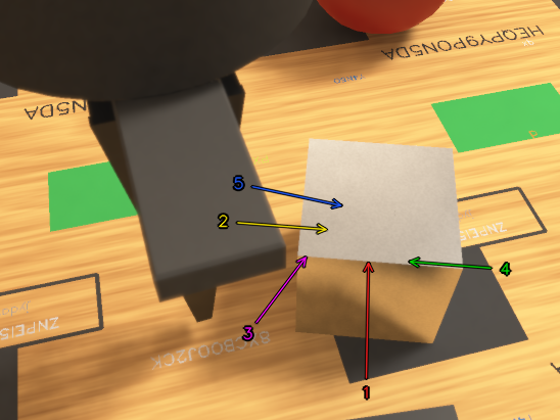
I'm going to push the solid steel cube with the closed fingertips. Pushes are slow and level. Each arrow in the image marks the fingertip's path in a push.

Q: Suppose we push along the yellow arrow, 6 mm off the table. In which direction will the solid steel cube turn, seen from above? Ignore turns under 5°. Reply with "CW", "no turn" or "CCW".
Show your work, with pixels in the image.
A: The push goes from (237, 222) to (326, 229).
In the image, it goes mostly right.
The center of mass is at (371, 242). Projected to the push's height, it's at (366, 270).
The push's line passes above the center of mass.
Pushing right, above the center of mass, turns it clockwise.
Answer: CW
